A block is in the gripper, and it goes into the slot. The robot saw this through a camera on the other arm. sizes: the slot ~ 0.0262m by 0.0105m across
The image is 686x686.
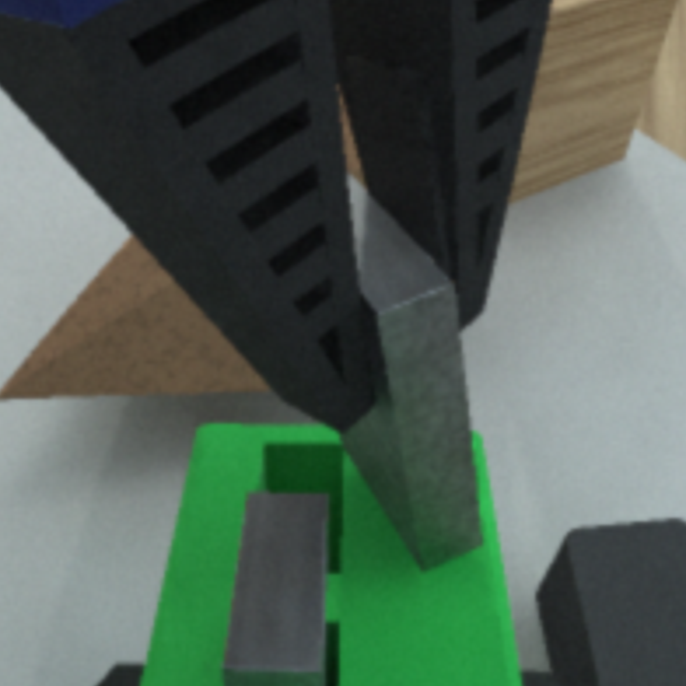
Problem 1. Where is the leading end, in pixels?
(408, 493)
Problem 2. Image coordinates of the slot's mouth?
(299, 502)
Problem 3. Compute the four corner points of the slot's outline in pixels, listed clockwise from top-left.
(263, 442), (344, 443), (341, 573), (246, 571)
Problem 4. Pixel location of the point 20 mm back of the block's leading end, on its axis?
(386, 369)
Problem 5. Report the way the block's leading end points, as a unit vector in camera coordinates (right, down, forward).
[0.17, 0.64, 0.75]
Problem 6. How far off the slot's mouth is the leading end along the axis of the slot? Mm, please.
2.5 mm
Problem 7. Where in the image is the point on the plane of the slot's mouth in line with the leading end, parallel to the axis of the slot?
(407, 510)
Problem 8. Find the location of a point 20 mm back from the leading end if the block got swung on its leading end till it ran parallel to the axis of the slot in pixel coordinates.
(418, 344)
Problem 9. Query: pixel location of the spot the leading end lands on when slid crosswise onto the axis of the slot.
(299, 485)
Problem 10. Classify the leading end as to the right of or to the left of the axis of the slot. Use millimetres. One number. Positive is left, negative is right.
-13.1
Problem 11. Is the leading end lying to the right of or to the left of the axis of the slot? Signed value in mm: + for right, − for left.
+13.1
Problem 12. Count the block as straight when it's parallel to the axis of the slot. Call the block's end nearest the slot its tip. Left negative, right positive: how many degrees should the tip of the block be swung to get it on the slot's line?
-10°
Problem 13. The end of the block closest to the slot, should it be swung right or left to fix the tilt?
It should be swung left.
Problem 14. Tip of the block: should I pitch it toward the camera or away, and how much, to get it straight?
Toward, 13°
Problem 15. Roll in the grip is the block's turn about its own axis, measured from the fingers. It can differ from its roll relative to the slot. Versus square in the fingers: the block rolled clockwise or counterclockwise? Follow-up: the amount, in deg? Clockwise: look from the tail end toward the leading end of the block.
23 degrees clockwise
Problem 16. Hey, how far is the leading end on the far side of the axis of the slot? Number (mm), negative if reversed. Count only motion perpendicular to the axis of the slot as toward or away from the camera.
-0.9
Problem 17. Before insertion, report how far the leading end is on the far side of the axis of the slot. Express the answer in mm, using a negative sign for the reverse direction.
-0.9
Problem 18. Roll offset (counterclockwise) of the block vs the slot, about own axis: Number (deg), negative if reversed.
+23
